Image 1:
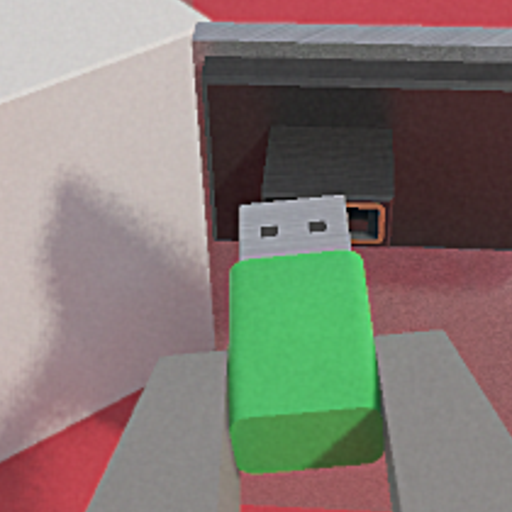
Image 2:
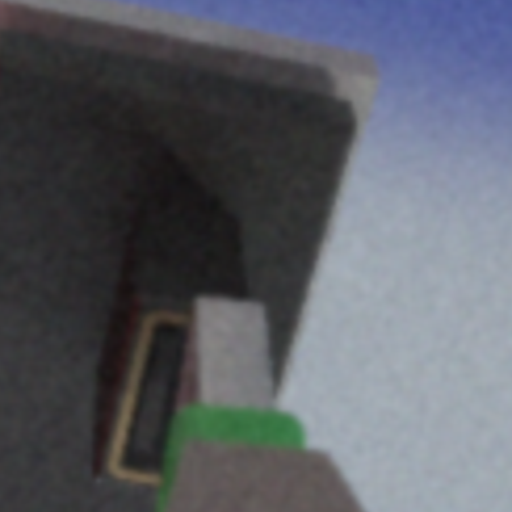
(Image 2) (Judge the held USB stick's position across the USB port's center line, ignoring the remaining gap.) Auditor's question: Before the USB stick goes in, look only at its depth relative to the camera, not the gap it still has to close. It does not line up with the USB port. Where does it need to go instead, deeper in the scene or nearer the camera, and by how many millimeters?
Deeper in the scene, 3 mm
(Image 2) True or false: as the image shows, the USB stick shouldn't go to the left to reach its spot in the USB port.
False
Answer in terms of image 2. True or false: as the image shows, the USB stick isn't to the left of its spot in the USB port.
True
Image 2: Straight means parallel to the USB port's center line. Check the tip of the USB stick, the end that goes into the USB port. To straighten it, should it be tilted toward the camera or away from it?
Away from it
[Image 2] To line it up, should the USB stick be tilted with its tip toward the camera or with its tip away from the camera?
Tilt it 6° with its tip away from the camera.
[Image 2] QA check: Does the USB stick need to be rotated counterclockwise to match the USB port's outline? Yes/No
No
